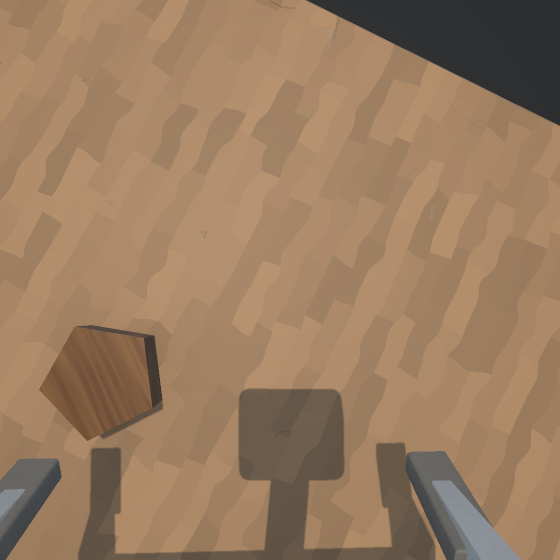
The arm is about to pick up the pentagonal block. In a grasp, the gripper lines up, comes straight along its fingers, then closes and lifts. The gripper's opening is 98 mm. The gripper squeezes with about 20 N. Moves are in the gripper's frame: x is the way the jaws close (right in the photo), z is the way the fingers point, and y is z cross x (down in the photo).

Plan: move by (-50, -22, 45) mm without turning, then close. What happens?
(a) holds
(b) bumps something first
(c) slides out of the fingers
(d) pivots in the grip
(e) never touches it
a

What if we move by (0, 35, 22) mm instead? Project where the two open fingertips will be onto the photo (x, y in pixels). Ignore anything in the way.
(108, 502) and (376, 497)

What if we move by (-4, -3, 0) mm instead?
(45, 460) and (392, 454)

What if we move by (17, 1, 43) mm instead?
(163, 386) and (410, 382)

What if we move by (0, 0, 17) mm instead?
(88, 428) and (387, 423)
